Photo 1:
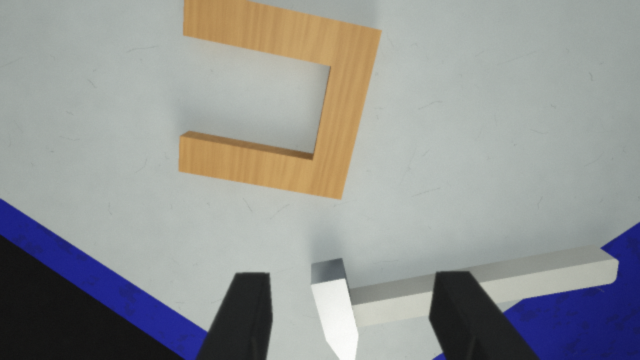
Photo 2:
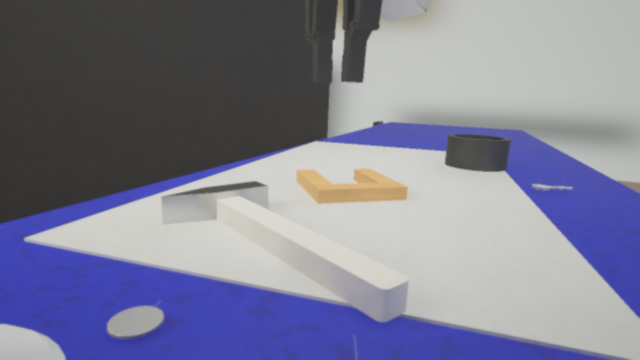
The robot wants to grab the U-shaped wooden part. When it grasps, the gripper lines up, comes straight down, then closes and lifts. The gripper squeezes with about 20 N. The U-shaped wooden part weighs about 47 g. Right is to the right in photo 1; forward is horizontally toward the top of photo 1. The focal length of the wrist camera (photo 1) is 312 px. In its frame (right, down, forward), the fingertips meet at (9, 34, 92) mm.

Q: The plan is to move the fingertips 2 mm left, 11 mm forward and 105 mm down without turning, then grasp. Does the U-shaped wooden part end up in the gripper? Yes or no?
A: No

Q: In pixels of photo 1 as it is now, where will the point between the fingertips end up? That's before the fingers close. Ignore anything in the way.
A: (330, 156)

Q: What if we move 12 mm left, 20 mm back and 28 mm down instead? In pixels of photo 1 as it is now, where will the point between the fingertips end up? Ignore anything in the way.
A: (313, 284)

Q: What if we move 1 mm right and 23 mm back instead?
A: (351, 353)
